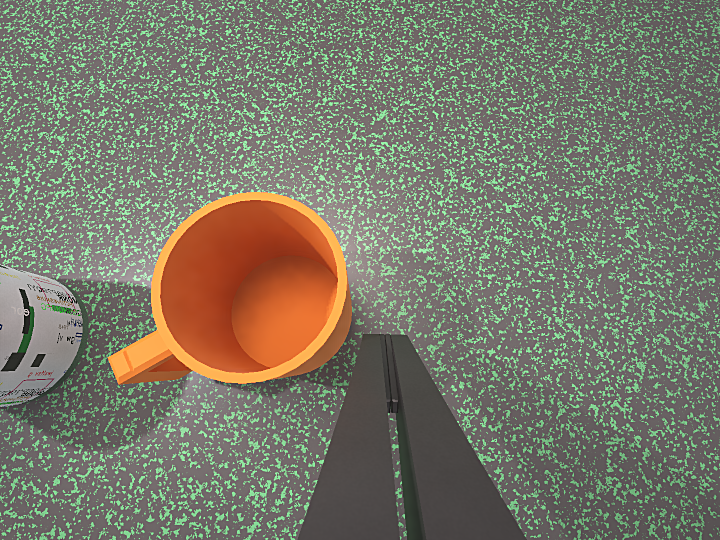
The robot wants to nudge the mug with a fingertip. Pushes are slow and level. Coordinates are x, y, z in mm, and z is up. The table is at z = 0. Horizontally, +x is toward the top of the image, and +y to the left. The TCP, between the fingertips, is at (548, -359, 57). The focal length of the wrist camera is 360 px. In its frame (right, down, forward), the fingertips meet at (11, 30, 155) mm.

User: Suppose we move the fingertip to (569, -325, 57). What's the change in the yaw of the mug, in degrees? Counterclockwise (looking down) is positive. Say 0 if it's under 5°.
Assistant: 11

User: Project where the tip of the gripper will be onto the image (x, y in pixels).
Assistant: (307, 290)

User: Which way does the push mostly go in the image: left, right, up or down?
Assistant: left

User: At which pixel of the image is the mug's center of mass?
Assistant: (266, 307)

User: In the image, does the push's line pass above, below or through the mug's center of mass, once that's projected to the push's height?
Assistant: Above it
